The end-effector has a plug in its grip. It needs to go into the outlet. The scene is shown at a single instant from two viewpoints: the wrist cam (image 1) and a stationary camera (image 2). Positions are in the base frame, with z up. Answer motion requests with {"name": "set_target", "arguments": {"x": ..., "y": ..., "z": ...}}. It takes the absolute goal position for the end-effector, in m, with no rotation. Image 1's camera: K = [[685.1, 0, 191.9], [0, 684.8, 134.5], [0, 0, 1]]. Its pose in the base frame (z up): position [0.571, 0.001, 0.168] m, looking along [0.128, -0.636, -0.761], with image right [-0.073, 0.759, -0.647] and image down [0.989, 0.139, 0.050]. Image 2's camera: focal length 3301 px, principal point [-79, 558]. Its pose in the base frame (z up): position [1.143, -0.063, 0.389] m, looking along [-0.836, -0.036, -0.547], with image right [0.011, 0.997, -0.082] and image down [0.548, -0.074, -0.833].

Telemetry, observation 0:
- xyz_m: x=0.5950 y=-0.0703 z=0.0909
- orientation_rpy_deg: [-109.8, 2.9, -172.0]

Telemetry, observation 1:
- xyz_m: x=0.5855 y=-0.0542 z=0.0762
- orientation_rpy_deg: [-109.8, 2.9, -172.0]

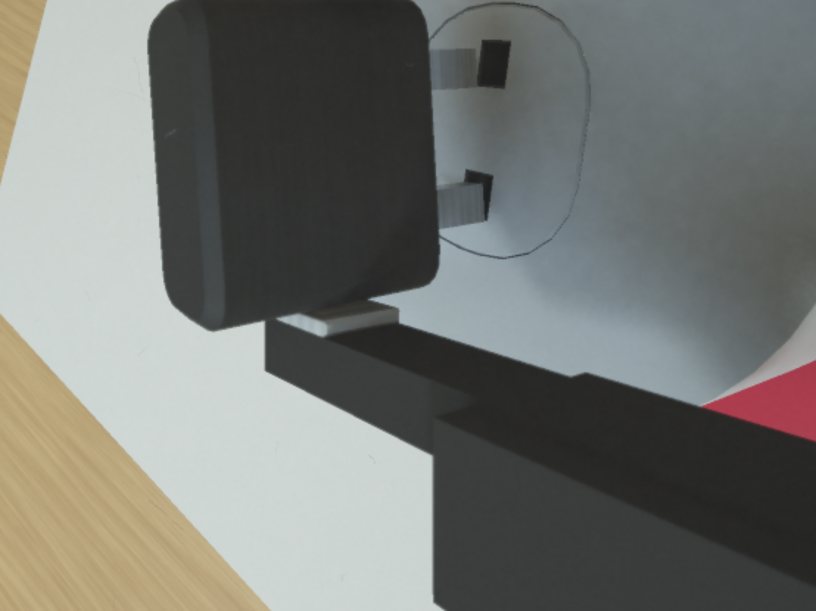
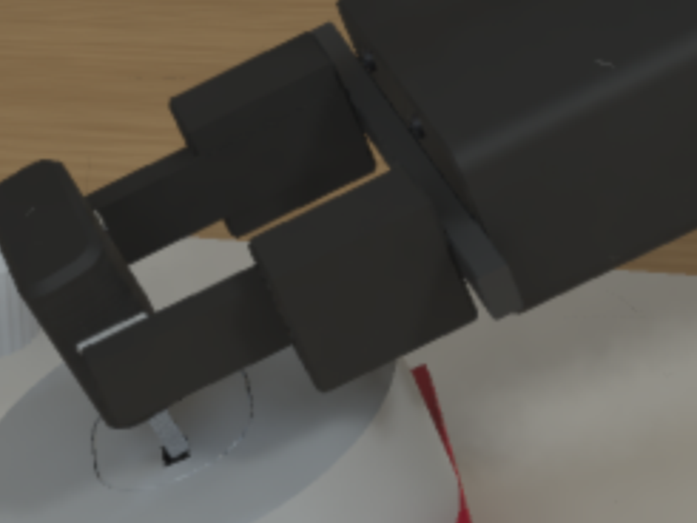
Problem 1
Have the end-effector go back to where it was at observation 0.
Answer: {"name": "set_target", "arguments": {"x": 0.5950, "y": -0.0703, "z": 0.0909}}
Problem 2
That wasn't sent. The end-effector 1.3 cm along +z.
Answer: {"name": "set_target", "arguments": {"x": 0.5855, "y": -0.0542, "z": 0.0892}}
